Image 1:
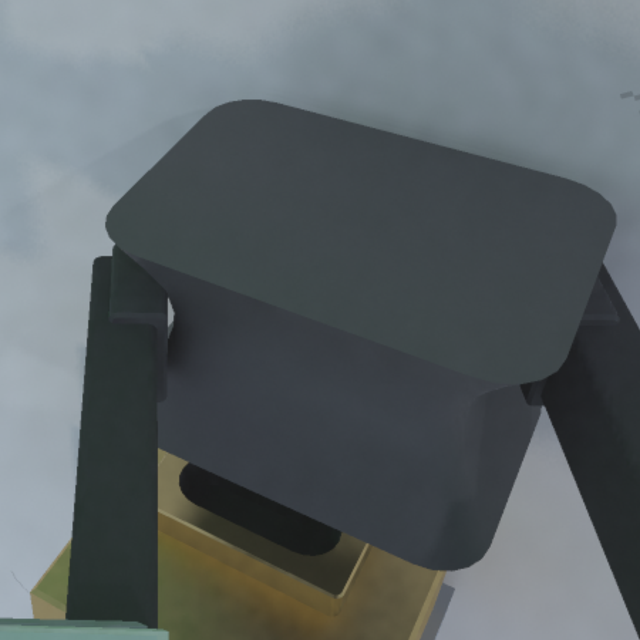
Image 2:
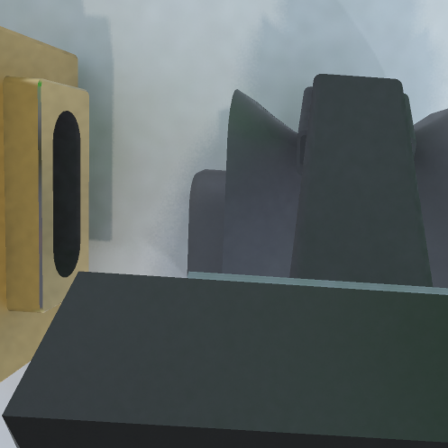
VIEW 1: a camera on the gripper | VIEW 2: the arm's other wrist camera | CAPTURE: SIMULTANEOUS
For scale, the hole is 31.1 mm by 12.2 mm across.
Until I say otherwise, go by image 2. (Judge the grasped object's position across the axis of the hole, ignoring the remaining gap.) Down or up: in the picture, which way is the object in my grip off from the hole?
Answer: down
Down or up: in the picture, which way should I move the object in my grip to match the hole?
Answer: up
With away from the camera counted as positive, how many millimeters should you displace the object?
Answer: -1.2 mm
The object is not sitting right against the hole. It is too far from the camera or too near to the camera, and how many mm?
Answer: Too far from the camera, by 1.2 mm.
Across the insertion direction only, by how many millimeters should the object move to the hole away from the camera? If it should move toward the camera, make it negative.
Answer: -1.2 mm
